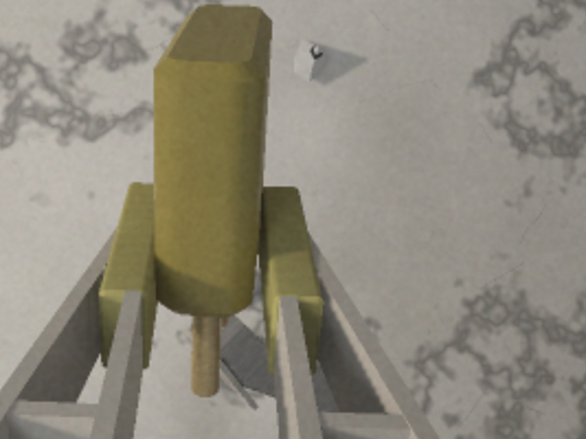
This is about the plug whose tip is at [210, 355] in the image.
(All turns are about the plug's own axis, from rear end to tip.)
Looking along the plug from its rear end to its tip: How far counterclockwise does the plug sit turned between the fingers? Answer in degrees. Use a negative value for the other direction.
-4.7
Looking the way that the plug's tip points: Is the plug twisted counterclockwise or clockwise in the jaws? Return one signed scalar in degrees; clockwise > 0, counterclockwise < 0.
4.7
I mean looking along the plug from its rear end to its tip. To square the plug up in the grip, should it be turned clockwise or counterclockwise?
Counterclockwise
